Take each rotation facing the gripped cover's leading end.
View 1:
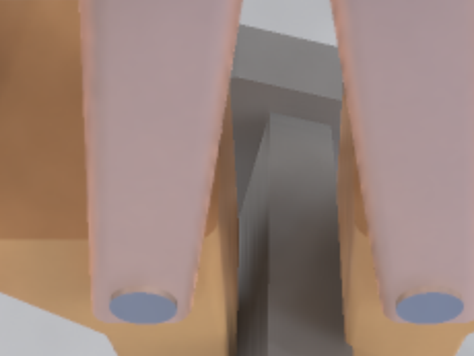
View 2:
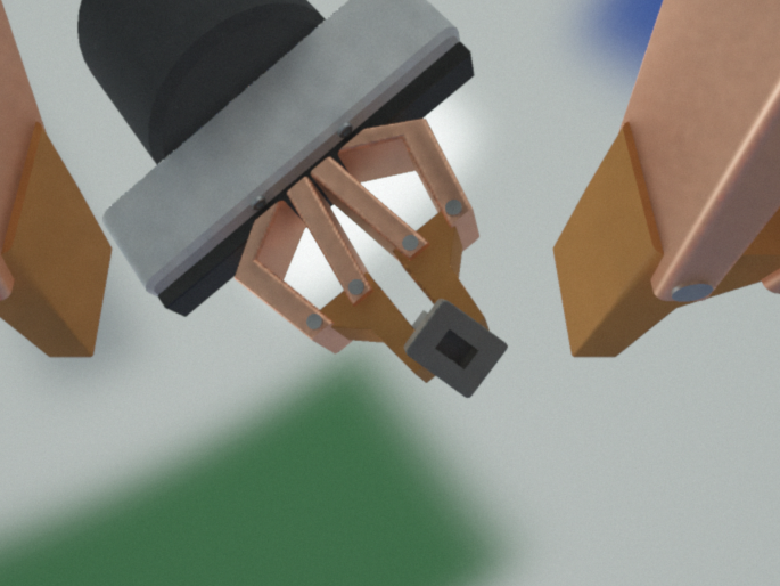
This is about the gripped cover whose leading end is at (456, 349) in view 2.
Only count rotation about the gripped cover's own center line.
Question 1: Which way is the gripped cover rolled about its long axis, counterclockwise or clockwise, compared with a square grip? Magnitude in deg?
Counterclockwise, 15°
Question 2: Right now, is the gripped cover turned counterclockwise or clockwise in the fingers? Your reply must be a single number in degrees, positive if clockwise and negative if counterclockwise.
-15
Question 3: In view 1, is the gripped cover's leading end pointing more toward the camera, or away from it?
Away
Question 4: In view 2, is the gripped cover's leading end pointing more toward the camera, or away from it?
Toward
